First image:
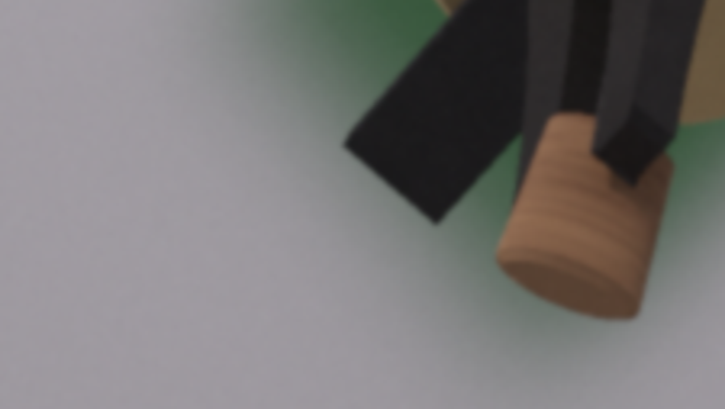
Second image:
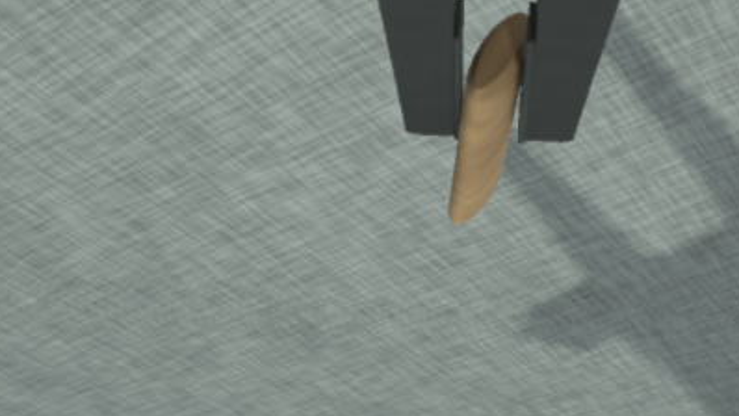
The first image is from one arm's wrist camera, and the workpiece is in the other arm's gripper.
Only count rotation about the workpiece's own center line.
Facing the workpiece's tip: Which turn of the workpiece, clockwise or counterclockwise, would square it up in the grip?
Clockwise

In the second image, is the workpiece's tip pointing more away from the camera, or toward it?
Away

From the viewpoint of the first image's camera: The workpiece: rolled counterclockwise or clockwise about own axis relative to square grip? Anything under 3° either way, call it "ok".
Counterclockwise

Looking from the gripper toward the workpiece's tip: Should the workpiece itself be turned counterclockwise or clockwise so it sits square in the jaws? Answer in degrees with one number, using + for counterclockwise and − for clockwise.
+23

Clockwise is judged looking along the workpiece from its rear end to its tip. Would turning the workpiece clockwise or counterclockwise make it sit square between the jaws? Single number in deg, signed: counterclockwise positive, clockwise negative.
+23
